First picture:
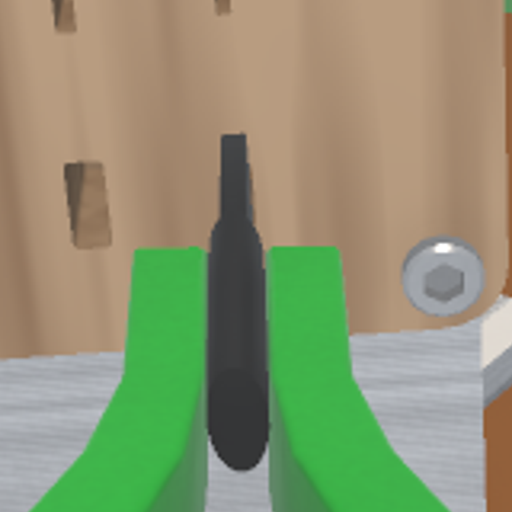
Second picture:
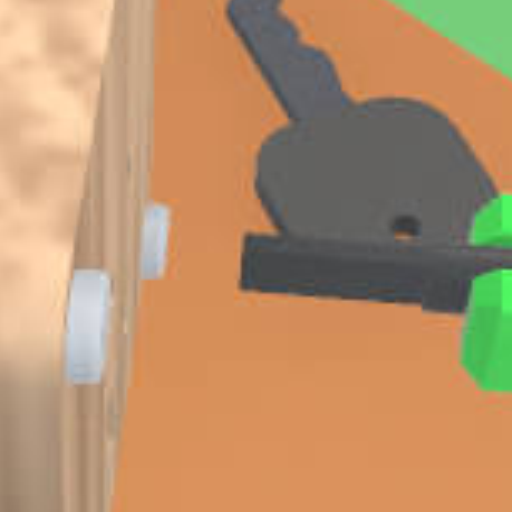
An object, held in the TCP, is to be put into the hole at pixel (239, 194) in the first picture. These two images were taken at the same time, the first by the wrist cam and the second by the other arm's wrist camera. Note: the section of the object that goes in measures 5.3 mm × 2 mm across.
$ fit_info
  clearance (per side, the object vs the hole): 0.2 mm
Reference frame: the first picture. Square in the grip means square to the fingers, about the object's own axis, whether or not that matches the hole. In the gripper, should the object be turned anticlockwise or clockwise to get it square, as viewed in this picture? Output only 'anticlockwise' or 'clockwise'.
clockwise
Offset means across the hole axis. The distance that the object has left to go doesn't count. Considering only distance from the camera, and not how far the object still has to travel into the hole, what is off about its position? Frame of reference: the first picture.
It is too close to the camera
